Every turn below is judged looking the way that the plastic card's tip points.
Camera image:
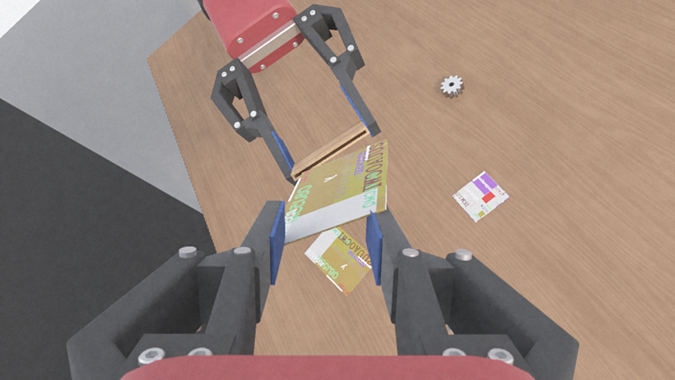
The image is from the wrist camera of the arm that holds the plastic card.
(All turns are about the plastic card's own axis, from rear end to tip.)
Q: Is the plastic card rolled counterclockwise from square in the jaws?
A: Yes
